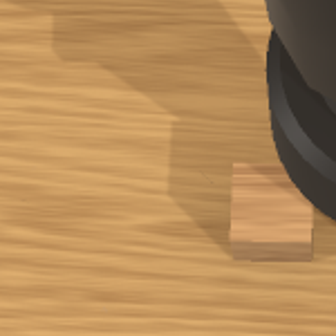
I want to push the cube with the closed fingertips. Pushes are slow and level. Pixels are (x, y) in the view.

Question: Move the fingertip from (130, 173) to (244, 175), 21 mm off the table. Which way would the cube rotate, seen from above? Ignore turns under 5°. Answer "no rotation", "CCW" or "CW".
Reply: CW

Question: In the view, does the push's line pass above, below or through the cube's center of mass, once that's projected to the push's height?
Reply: Above it

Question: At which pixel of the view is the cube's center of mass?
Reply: (272, 213)

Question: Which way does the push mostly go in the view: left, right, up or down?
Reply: right
